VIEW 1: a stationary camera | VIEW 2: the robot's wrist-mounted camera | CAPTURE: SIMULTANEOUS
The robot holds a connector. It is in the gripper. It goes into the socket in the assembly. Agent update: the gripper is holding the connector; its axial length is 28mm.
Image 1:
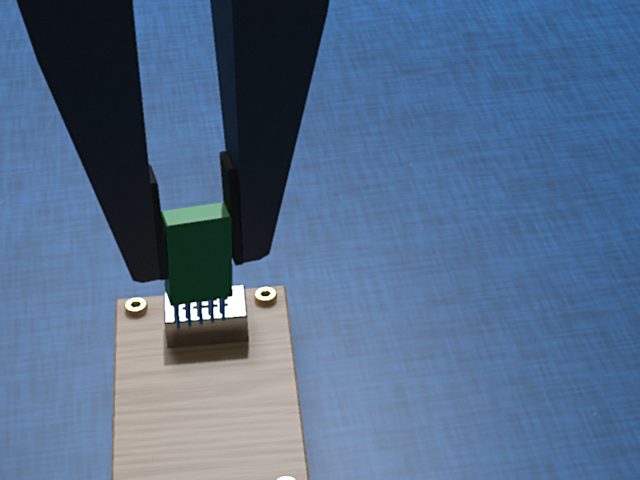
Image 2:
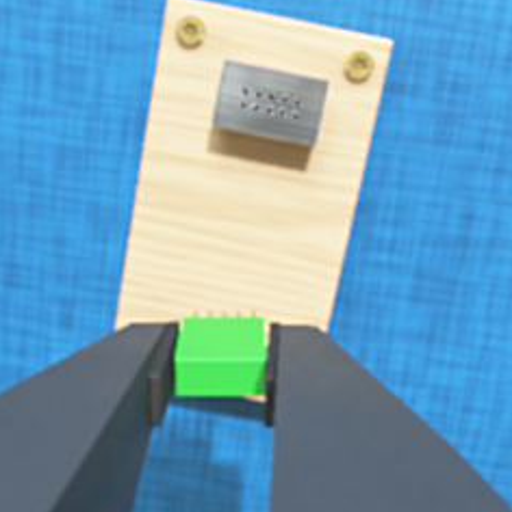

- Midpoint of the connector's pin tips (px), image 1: [199, 319]
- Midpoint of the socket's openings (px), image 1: [205, 303]
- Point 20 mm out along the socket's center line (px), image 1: [198, 238]
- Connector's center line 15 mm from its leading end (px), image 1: [197, 264]
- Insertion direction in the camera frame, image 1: [0.03, 0.81, 0.59]
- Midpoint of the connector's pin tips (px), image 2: [224, 320]
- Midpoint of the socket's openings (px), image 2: [270, 103]
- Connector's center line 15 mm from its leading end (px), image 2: [223, 348]
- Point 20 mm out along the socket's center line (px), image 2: [267, 115]
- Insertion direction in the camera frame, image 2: [0.02, -0.30, 0.96]
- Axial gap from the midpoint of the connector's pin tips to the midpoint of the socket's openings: 24 mm
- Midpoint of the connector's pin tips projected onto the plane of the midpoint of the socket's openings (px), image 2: [232, 283]
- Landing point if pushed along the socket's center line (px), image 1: [208, 402]
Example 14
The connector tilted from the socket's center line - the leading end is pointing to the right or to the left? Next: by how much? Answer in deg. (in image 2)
3° left
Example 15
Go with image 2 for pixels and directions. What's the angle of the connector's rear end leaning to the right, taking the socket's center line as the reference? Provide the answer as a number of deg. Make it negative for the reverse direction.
3
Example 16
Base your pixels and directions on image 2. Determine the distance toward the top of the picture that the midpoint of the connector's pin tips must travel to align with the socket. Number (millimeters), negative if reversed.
36
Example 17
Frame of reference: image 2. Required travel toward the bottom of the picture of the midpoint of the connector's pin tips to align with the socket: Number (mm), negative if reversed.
-36
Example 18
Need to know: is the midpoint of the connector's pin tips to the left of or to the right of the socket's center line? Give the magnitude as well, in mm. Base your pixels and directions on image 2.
8 mm left
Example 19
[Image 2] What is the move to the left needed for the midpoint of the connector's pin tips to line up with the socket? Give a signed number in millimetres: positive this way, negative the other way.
-8
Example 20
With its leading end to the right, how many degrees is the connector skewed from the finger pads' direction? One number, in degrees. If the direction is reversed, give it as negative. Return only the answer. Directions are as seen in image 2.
-3
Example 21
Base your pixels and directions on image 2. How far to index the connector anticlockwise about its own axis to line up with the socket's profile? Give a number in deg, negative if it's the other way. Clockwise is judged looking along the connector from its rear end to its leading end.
-11
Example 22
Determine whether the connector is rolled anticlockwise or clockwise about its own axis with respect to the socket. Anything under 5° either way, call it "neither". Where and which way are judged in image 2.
Anticlockwise
